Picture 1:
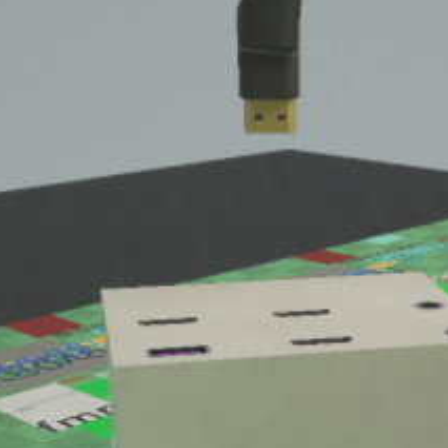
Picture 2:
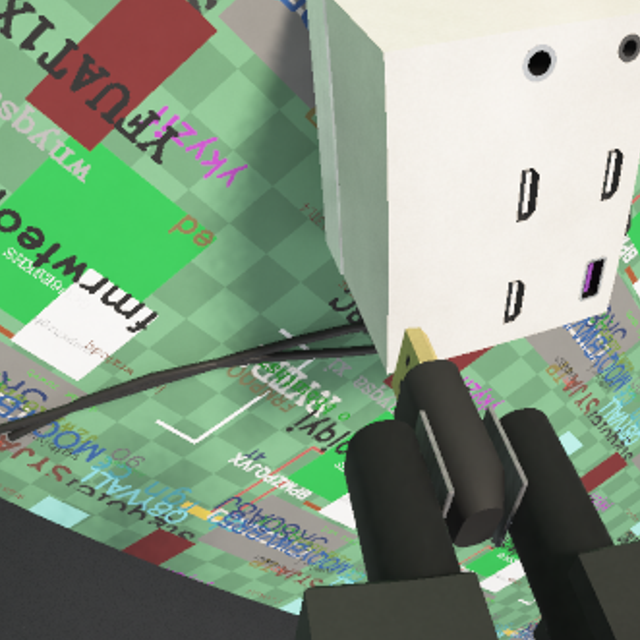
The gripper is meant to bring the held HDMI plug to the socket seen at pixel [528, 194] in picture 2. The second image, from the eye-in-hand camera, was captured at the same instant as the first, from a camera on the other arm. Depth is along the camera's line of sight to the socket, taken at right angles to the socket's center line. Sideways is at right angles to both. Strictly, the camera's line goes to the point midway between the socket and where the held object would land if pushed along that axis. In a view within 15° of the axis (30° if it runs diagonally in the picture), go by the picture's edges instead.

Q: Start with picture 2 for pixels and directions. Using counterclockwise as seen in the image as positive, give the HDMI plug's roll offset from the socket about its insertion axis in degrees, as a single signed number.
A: -10

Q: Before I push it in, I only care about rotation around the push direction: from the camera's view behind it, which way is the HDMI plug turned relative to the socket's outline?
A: Clockwise

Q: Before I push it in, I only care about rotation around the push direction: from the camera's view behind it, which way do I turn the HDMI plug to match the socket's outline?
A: Counterclockwise

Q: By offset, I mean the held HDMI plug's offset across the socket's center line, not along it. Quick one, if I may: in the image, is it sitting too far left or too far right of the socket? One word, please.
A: left

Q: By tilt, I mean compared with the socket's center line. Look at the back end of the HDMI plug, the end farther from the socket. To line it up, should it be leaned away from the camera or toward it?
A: Away

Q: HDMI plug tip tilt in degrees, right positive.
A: 2
